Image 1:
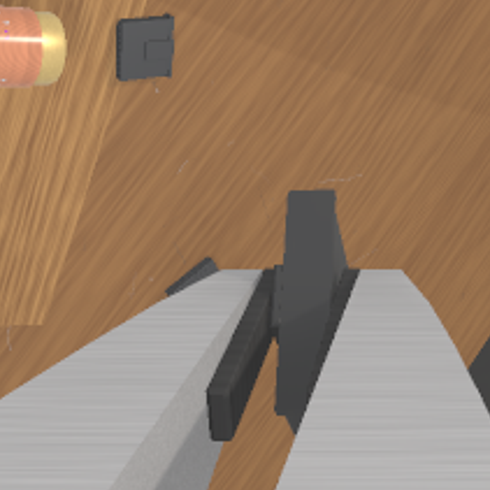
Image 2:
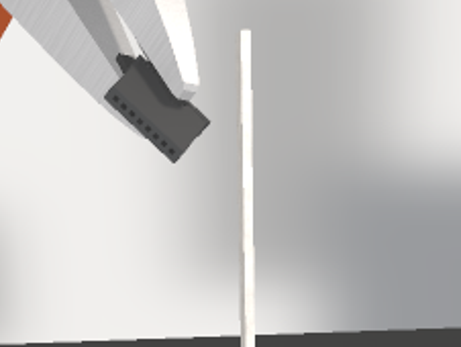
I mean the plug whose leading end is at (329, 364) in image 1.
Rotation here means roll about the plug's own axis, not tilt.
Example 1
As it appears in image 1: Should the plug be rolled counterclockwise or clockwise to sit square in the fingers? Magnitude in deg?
3° clockwise
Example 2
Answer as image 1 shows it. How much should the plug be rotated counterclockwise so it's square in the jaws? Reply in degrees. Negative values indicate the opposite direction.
-3
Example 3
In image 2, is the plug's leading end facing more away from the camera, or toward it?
Toward
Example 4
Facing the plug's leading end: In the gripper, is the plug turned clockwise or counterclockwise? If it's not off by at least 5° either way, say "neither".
neither
